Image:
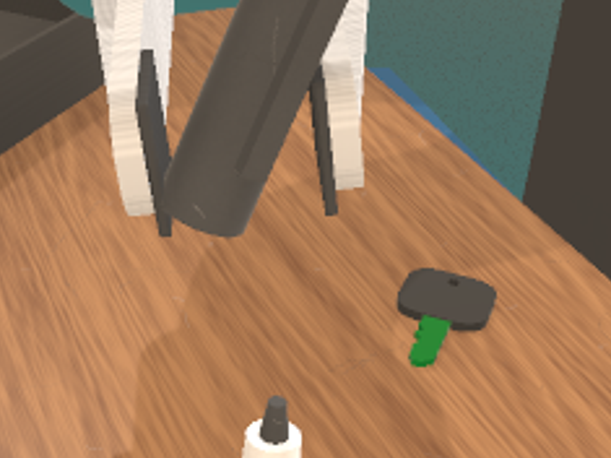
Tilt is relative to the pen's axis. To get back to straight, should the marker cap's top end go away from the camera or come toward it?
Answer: Toward

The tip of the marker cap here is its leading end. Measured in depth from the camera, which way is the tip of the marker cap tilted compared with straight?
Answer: Toward the camera

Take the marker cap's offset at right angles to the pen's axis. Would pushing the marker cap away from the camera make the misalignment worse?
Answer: Yes

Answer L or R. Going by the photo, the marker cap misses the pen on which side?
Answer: L

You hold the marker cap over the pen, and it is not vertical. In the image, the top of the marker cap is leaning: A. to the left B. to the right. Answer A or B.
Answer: B

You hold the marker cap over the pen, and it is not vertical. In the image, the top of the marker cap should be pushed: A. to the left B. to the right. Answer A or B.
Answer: A
